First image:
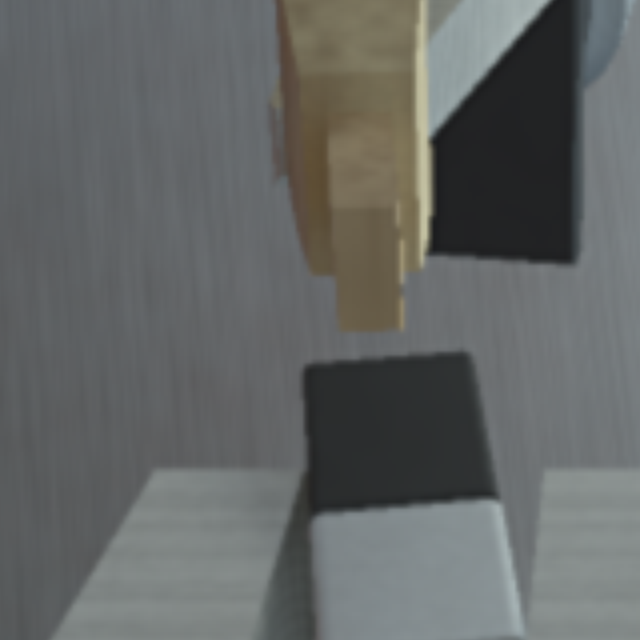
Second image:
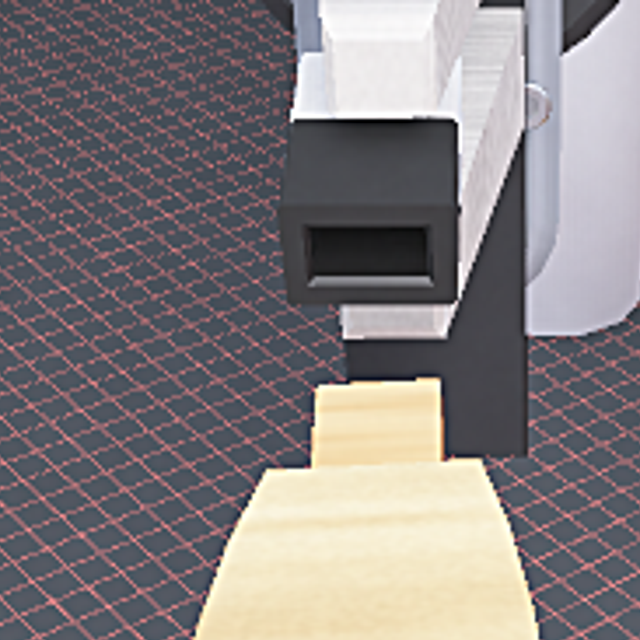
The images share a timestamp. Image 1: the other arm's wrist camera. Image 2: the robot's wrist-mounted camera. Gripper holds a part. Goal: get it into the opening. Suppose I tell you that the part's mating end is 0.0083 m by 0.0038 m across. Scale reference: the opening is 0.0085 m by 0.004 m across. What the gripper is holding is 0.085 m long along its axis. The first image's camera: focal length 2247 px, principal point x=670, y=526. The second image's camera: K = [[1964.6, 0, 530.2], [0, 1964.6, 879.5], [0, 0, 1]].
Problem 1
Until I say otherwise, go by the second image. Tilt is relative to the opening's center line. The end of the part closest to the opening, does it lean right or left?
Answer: It leans left.

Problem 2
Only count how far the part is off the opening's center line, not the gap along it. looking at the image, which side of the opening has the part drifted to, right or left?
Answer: right

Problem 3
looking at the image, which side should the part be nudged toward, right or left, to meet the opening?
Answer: left
